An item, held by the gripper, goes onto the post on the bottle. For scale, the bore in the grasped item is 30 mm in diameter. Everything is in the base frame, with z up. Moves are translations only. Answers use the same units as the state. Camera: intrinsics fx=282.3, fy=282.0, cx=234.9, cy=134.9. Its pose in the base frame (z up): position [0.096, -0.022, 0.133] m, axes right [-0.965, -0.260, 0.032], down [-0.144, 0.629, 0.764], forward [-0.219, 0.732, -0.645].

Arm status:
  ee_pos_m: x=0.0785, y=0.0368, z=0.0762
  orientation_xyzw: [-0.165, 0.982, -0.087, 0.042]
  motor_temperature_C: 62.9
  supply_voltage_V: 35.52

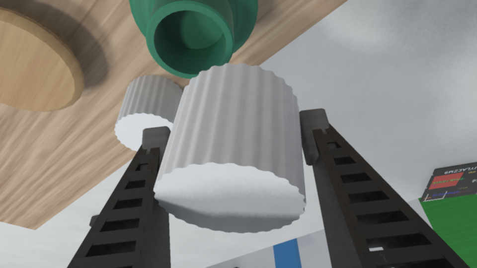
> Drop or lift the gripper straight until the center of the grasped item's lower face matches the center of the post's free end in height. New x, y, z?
x=0.0785, y=0.0368, z=0.0546
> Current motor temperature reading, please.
62.9 C
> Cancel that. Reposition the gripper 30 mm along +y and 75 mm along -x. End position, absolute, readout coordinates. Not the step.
x=0.0035, y=0.0668, z=0.0762
